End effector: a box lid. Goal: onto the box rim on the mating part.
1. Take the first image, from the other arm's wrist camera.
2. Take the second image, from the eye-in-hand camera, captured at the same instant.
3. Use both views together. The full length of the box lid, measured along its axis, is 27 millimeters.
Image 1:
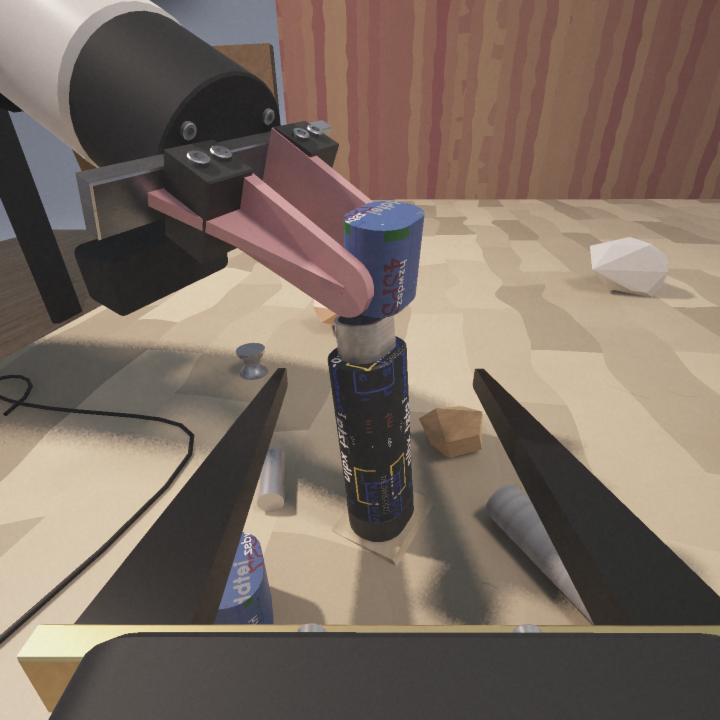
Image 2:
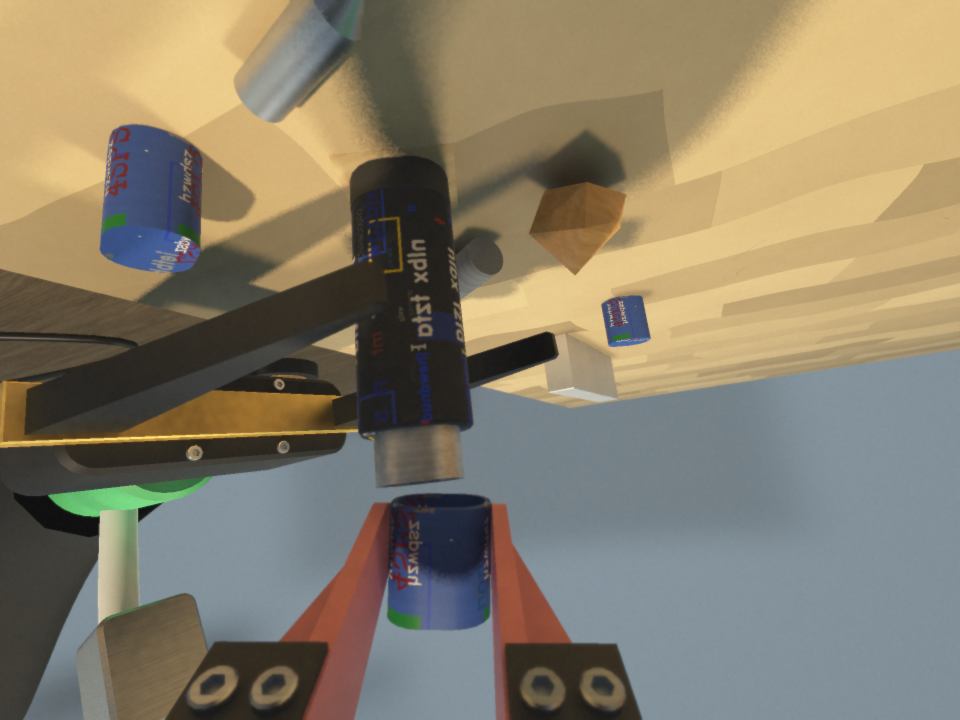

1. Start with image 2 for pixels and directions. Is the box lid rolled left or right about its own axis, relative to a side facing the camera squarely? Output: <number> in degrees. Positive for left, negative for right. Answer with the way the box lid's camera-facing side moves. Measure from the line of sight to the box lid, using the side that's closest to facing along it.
4.1
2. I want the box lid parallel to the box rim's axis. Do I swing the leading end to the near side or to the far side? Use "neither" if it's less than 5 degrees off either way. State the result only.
Far side
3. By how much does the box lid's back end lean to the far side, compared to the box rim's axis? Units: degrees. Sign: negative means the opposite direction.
11.9
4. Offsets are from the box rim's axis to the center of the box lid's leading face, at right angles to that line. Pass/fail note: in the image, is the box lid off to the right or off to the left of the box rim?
Off to the right
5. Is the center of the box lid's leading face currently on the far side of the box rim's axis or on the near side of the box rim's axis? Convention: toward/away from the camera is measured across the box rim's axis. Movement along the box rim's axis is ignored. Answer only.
Far side
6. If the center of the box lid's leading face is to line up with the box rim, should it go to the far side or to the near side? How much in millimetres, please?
Near side, 4 mm
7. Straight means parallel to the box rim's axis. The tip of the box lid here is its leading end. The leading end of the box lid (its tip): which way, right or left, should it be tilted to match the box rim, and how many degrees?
Left, 5.7°
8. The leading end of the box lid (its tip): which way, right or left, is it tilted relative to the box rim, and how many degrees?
Right, 5.7°
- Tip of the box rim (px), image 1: (364, 314)
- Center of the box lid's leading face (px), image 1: (380, 297)
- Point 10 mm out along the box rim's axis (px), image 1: (361, 285)
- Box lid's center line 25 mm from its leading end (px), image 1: (384, 222)
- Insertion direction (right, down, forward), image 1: [0.09, 0.89, 0.44]
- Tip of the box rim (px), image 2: (420, 482)
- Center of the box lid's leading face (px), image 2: (441, 500)
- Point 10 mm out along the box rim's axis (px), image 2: (423, 524)
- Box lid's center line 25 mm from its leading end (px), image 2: (439, 601)
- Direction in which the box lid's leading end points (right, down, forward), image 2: [0.01, -0.99, 0.11]
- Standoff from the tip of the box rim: 5 mm
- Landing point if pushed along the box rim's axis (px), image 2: (439, 481)
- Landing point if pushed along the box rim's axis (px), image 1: (381, 311)
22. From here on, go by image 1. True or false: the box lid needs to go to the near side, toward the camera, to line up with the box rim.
True
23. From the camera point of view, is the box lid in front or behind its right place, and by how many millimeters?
Behind, 2 mm
